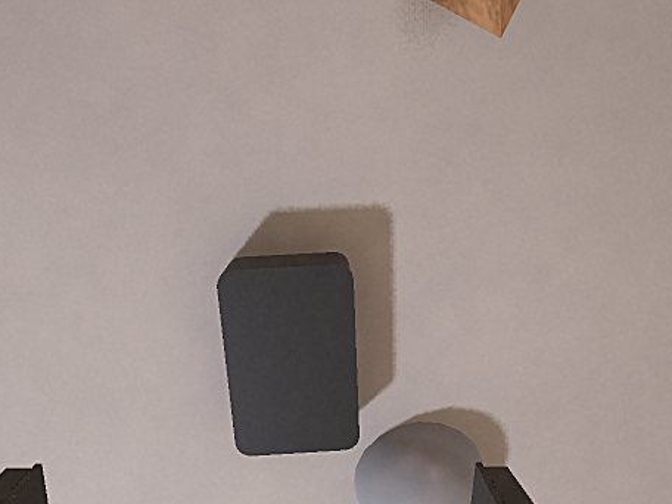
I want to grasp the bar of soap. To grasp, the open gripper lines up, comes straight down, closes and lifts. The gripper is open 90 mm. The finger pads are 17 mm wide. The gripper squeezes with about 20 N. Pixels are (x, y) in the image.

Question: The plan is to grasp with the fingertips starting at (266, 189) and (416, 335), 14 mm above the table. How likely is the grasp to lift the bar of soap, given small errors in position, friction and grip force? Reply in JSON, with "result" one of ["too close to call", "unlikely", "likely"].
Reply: {"result": "unlikely"}
